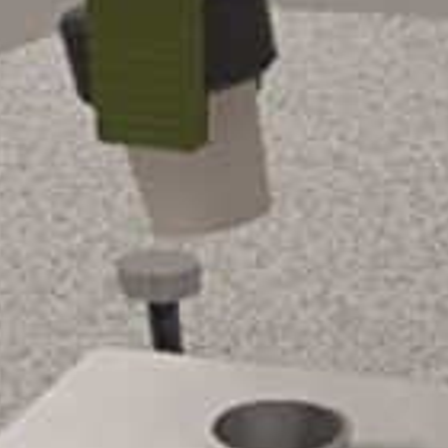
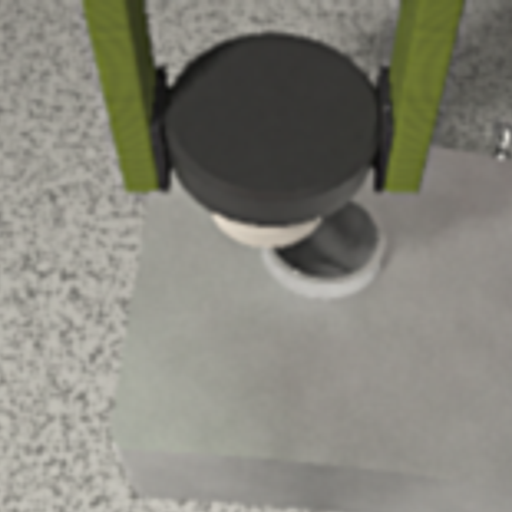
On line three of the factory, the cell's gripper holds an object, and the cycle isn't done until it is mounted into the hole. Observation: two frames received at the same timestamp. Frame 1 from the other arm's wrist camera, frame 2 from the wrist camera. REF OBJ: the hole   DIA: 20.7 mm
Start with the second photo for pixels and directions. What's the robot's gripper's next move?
Tilt the object's rear end 10° away from the viewer, pivoting on its bottom. Move the object 10 mm to the right and 12 mm away from the viewer. Then guide it straight in.
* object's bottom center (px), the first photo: (212, 216)
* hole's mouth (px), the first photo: (277, 426)
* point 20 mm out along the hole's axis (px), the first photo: (271, 296)
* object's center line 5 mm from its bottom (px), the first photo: (203, 180)
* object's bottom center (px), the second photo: (267, 196)
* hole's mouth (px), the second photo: (324, 234)
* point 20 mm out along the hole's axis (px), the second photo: (332, 173)
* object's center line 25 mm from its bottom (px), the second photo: (273, 119)
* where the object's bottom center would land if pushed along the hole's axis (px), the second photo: (265, 280)
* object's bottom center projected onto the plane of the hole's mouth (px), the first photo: (225, 393)

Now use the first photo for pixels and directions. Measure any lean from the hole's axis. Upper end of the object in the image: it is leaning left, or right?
left
